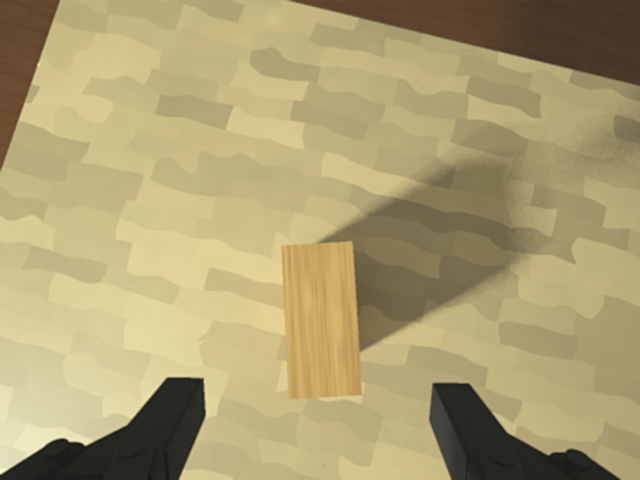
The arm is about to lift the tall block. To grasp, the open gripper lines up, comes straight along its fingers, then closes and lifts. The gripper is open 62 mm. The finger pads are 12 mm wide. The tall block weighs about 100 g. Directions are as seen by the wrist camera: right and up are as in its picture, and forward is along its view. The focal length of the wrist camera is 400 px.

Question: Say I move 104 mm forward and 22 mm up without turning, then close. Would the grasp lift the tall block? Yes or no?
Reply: Yes

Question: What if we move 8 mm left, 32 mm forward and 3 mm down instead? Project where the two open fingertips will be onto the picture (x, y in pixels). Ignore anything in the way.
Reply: (209, 370) and (383, 373)

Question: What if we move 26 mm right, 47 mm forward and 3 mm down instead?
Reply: (304, 358) and (462, 361)

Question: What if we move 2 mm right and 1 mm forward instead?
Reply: (212, 395) and (436, 400)

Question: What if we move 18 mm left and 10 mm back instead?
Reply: (124, 411) and (371, 417)

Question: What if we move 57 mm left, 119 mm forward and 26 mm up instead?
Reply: (164, 270) and (272, 272)

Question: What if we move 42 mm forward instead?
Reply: (236, 353) and (399, 356)

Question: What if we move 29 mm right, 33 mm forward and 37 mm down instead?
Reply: (311, 464) and (485, 467)
